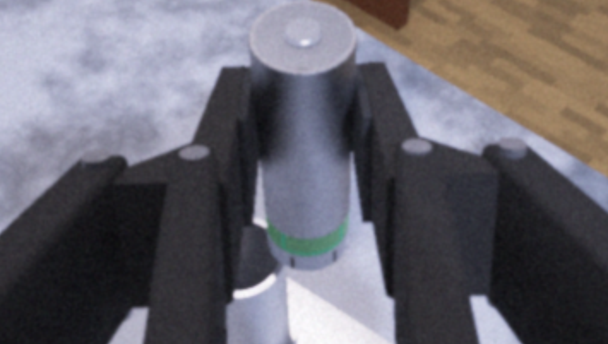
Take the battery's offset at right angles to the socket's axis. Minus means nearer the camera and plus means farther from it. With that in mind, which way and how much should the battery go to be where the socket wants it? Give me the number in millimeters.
+2.6 mm
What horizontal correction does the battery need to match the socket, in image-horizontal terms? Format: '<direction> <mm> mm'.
left 18.5 mm
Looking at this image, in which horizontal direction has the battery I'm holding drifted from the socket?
To the right.
